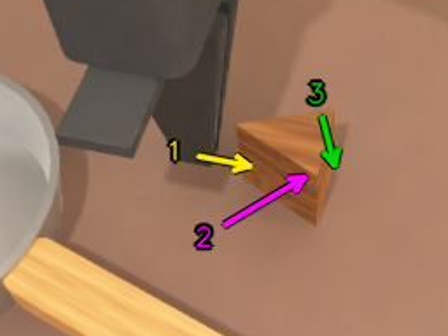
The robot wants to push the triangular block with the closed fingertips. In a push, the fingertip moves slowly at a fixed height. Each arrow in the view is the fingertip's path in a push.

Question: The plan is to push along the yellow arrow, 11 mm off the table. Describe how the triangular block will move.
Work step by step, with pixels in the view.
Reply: The push goes from [198, 156] to [249, 165].
In the view, it goes mostly right.
The center of mass is at [296, 163]. Projected to the push's height, it's at [297, 175].
The push's line passes through the center of mass.
Pushing right, through the center of mass, slides it with almost no turn.
Answer: It slides along with almost no turn.
